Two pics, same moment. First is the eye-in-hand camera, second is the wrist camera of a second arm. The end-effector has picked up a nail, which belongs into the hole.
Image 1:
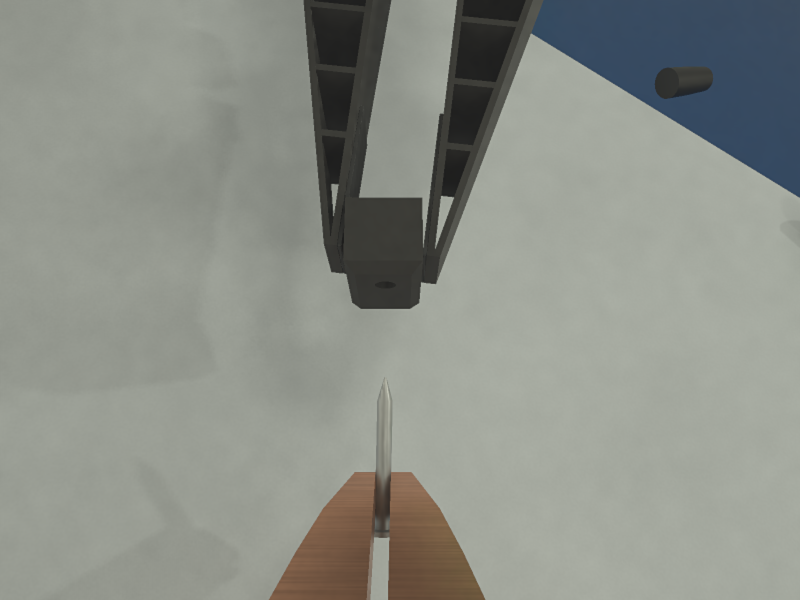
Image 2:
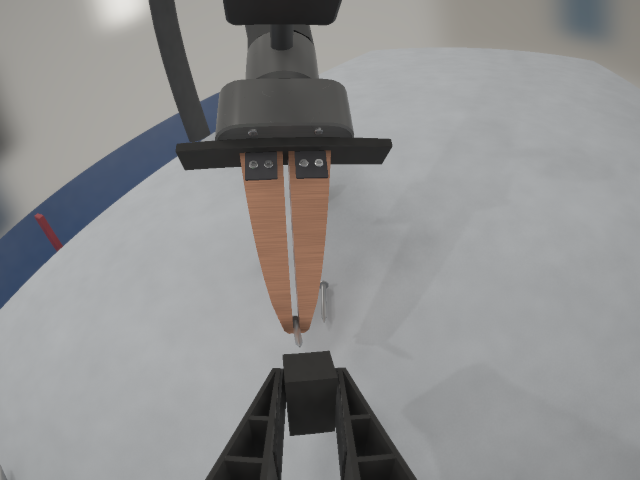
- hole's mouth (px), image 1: (385, 285)
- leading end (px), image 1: (385, 377)
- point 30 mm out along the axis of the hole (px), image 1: (383, 430)
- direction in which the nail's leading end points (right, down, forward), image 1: [0.02, -1.00, 0.09]
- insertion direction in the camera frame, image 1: [0.00, -0.95, 0.32]
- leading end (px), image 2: (299, 347)
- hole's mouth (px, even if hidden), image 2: (304, 367)
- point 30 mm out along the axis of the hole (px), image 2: (297, 322)
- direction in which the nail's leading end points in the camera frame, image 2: [0.13, 0.08, -0.99]
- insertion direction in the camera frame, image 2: [0.15, 0.31, -0.94]
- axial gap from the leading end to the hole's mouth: 18.5 mm
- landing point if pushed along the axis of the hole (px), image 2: (305, 377)
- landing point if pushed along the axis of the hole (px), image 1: (386, 292)
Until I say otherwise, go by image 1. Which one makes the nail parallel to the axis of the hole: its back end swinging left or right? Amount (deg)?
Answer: 0 degrees
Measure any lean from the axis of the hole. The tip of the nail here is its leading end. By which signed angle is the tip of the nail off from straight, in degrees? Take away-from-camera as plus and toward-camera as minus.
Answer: -13°
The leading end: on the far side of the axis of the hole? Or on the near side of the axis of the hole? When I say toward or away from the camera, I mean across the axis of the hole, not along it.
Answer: far side
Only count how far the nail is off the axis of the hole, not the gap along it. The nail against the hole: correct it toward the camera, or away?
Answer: toward the camera
